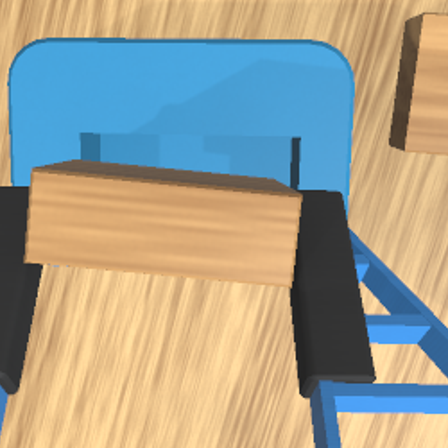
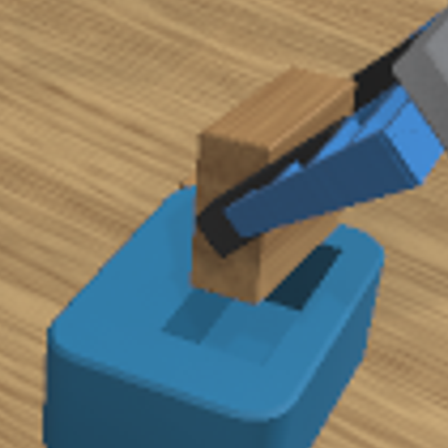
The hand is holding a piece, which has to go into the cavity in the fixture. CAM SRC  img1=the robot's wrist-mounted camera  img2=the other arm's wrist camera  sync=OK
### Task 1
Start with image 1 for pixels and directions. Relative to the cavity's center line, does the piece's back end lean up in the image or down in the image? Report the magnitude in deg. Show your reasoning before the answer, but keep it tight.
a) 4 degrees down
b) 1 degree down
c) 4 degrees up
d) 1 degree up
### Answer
Leading end at (171, 203)
20 mm back along its center line: (165, 219)
If it were straight, that would be at (156, 229)
The difference has a component of 10.1 px up in the image
At about 6.67 px/mm, that's 10.1 / 6.67 = 1.5 mm
Its back end leans asin(1.5 / 20) = 4° that way, so its leading end points down in the image
Answer: c

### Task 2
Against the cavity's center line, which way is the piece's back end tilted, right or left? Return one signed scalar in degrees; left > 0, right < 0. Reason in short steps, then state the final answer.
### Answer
Leading end at (171, 203)
20 mm back along its center line: (165, 219)
If it were straight, that would be at (156, 229)
The difference has a component of 9.1 px right
At about 6.79 px/mm, that's 9.1 / 6.79 = 1.3 mm
Its back end leans asin(1.3 / 20) = 4° that way, so its leading end points left
Answer: -4

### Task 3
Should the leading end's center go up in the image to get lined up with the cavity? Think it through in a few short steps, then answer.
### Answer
Leading end at (171, 203), cavity at (188, 184)
Gap along the axis ≈ 9.0 mm
Pushed straight in, it lands at (176, 194)
Its miss has a component of 9.7 px down in the image
Scale that way ≈ 5.02 px/mm
Offset = 9.7 / 5.02 = 1.9 mm
Answer: Yes

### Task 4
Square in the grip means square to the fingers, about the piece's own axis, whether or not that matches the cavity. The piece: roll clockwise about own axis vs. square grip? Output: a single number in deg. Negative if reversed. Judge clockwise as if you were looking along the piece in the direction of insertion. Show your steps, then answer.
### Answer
Across its leading end, its midline runs from (75, 194) to (266, 212)
Square in the fingers, that would run from (75, 202) to (267, 204)
So it's rolled about 5° clockwise
Answer: 5

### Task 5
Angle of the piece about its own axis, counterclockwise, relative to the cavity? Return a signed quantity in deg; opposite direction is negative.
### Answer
-5

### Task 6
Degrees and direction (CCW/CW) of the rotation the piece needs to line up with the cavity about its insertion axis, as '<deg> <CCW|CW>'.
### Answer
5 CCW

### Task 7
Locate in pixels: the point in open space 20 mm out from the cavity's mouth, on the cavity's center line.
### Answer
(178, 204)

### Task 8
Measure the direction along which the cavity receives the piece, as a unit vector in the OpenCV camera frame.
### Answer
[0.06, -0.15, 0.99]

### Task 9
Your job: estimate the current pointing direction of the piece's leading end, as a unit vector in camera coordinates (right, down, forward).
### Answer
[0.00, -0.08, 1.00]

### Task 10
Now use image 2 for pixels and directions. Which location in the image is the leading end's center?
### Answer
(267, 256)

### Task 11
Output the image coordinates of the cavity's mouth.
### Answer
(255, 288)

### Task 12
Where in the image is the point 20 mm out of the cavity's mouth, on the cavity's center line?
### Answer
(269, 193)

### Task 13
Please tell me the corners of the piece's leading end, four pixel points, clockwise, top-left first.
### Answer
(193, 287), (278, 212), (335, 227), (255, 305)

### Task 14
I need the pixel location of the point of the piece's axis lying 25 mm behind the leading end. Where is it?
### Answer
(279, 123)

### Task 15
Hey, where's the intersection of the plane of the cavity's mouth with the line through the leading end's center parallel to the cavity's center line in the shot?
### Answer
(261, 297)
